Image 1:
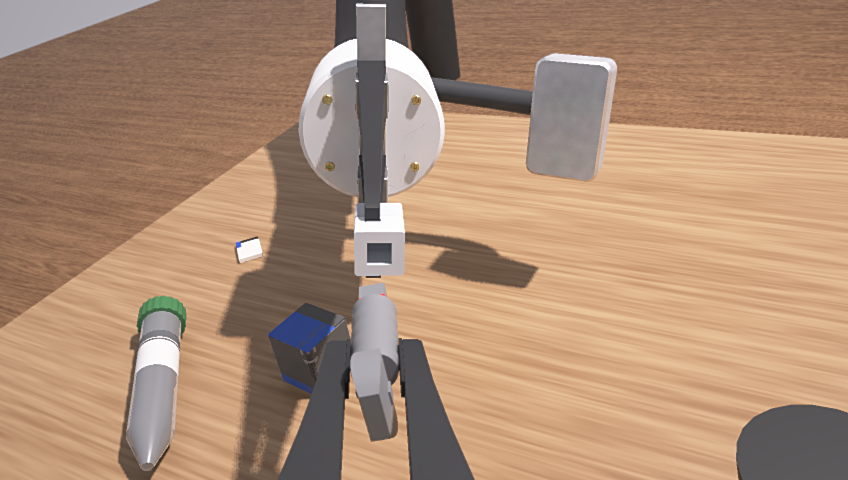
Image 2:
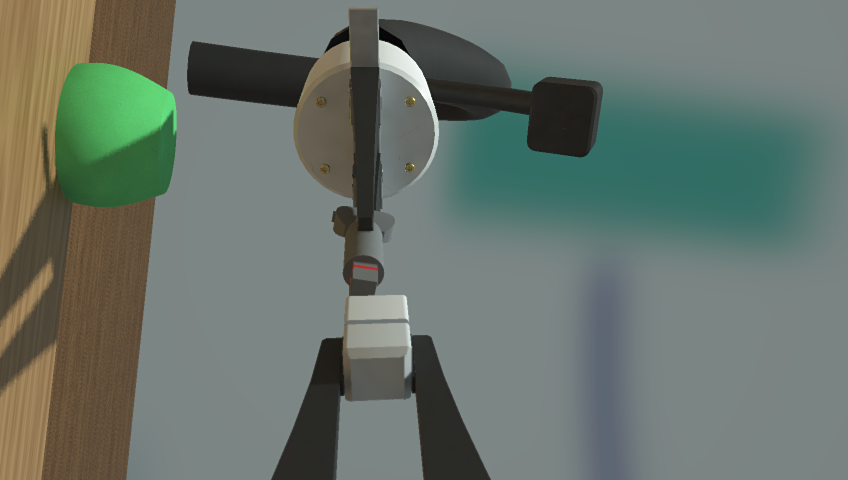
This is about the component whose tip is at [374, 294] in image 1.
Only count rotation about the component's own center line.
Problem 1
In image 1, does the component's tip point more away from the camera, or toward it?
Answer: Away

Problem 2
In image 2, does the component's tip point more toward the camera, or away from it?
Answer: Toward

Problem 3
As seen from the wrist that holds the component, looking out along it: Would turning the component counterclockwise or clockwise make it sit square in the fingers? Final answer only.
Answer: Clockwise

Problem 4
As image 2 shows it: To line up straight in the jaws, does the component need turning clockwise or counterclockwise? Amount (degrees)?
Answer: 11.5° counterclockwise
